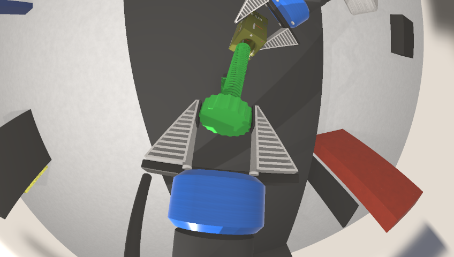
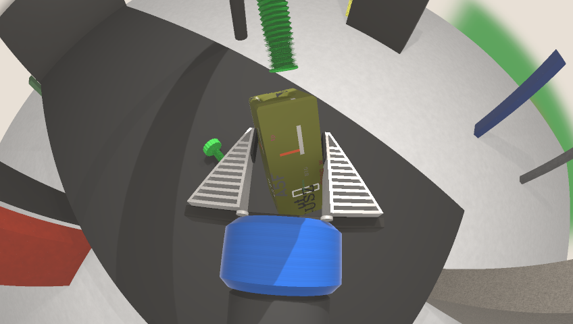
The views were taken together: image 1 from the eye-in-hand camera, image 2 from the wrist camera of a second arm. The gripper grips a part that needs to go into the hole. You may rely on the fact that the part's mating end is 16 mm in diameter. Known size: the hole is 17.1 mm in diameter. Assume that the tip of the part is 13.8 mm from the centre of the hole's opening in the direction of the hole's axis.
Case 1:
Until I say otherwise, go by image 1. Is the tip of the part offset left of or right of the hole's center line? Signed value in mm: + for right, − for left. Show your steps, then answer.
Tip at [243, 48], hole at [247, 46]
Gap along the axis ≈ 13.8 mm
Pushed straight in, it lands at [244, 42]
Its miss has a component of 3.7 px left
Scale that way ≈ 0.88 px/mm
Offset = 3.7 / 0.88 = 4.2 mm
Answer: -4.2
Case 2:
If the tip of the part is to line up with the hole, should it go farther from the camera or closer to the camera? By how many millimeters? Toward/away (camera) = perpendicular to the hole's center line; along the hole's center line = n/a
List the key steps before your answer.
Image 1: tip at [243, 48], hole at [247, 46]
Image 2: tip at [284, 70], hole at [276, 96]
Let g be the gap along the axis, d the offset away from image 1's camera, and s the offset to the right in image 1
s ≈ -4.2 mm
In image 1 it looks 3.6 mm out along the axis: 0.54 g + 0.84 d + 0.02 s = 3.6
In image 2 it looks 13.3 mm out along the axis: 0.98 g + 0.15 d - 0.1 s = 13.3
Solving: g = 13.8 mm, d = -4.5 mm
Answer: farther, 4.5 mm
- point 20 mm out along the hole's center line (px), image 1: [245, 55]
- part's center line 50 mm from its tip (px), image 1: [235, 78]
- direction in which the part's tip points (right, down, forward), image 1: [0.20, -0.85, 0.48]
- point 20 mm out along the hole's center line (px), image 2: [270, 60]
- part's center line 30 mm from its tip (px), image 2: [274, 15]
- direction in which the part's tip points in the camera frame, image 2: [0.15, 0.87, 0.47]
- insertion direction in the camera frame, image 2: [0.15, 0.87, 0.47]
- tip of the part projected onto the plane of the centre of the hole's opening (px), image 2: [288, 95]
